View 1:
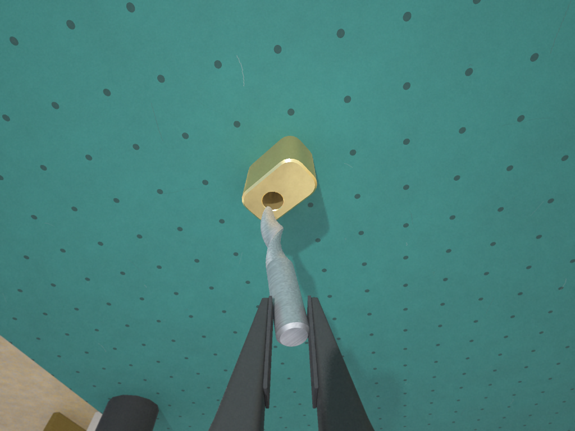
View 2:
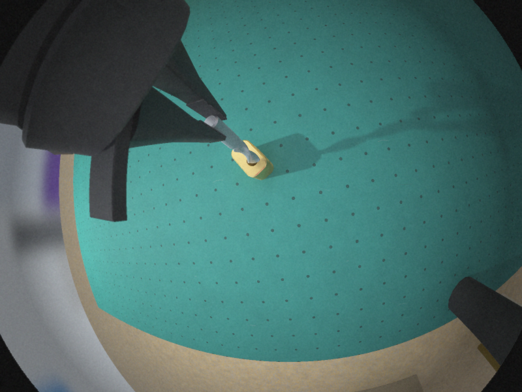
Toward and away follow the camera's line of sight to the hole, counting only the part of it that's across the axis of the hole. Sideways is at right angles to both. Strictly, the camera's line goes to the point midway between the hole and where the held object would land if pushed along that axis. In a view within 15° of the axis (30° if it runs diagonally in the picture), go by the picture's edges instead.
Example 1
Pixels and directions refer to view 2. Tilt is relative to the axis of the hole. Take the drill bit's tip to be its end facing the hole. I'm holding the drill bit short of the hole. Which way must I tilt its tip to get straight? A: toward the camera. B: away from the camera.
B

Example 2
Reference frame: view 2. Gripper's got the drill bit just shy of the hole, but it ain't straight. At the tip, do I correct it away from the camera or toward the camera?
Away

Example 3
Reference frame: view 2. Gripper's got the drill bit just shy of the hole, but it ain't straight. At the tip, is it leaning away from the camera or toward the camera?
Toward

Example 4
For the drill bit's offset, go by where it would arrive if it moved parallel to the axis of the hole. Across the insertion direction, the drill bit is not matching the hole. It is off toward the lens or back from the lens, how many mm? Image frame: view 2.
Toward the lens, 6 mm.

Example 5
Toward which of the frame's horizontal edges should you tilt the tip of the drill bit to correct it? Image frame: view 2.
Toward the top edge

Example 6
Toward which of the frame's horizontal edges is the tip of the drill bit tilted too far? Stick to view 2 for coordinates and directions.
Toward the bottom edge
